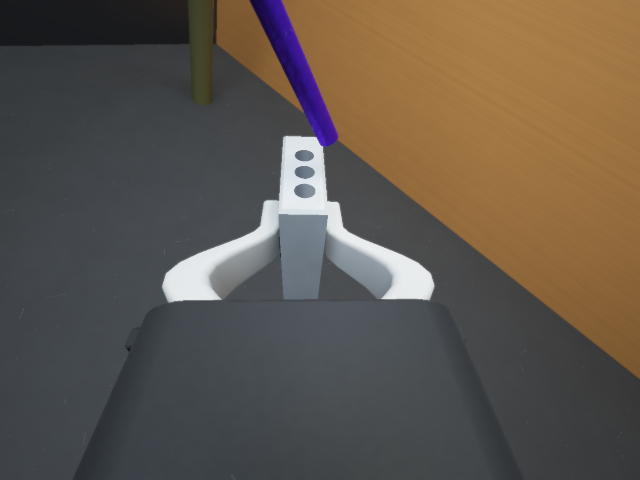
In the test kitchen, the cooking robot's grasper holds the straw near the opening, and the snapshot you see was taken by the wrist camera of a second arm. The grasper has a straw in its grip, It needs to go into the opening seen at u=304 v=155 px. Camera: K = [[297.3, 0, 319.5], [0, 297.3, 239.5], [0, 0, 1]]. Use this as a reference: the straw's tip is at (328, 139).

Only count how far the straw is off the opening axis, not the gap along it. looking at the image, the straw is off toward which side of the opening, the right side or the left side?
the right side
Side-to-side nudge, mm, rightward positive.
-8.0 mm
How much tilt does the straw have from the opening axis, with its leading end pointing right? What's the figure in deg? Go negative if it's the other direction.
+27
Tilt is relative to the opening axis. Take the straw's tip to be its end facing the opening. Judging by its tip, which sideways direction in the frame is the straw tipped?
Right
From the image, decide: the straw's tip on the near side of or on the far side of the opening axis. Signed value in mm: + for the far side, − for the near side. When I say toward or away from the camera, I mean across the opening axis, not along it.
-9.1
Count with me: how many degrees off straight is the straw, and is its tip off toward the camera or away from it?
3 degrees, away from the camera.
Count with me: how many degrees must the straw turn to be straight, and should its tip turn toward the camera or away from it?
3 degrees, toward the camera.
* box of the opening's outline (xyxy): [294, 149, 314, 161]
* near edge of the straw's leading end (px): (328, 145)
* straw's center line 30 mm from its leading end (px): (283, 40)
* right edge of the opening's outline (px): (314, 156)
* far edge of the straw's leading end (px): (328, 133)
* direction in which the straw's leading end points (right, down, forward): [0.39, 0.56, 0.73]
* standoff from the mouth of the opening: 13.1 mm
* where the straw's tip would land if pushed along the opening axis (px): (325, 172)
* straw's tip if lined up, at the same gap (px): (305, 122)
